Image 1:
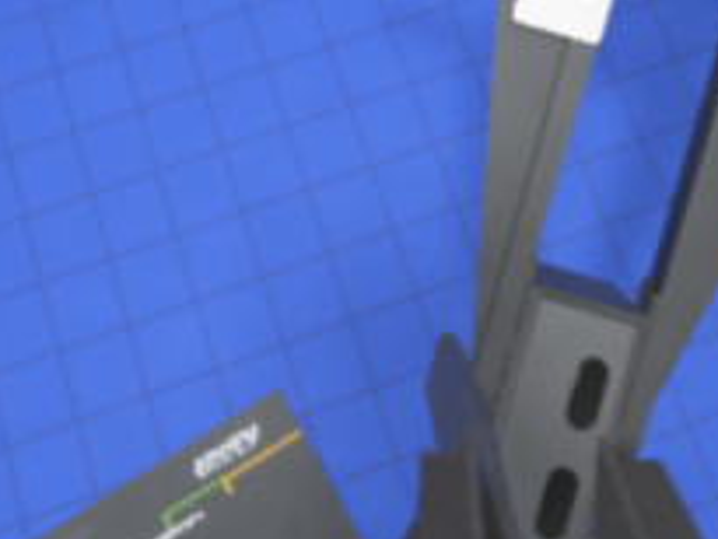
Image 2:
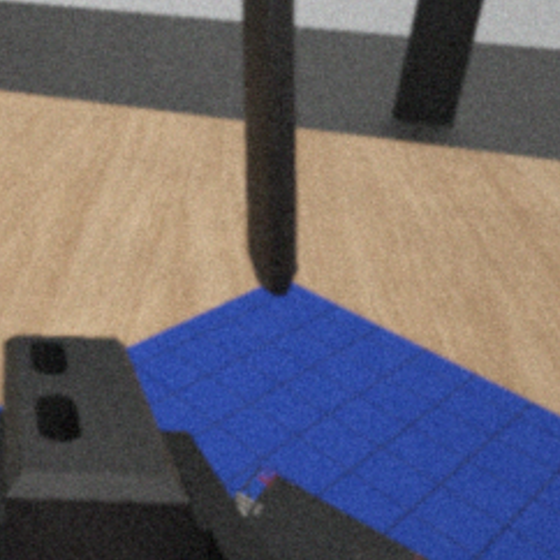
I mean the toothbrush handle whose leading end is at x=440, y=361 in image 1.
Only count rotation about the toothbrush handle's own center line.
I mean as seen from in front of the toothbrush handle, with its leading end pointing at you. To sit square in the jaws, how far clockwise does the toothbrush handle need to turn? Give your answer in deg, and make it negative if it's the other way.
14
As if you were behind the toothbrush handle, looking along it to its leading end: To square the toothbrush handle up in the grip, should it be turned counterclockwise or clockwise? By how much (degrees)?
counterclockwise, 14 degrees
